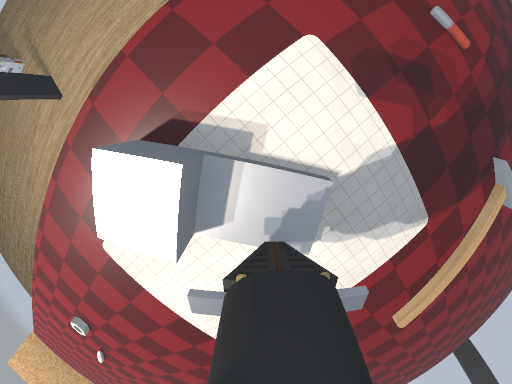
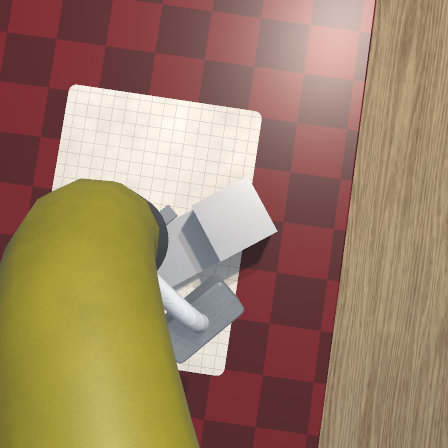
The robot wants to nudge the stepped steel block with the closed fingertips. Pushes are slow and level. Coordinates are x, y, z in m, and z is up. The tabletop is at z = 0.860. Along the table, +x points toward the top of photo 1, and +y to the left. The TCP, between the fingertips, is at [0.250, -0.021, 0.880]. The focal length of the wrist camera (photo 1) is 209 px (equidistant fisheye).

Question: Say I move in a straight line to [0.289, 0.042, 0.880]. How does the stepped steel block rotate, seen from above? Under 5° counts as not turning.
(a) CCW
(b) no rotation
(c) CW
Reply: b
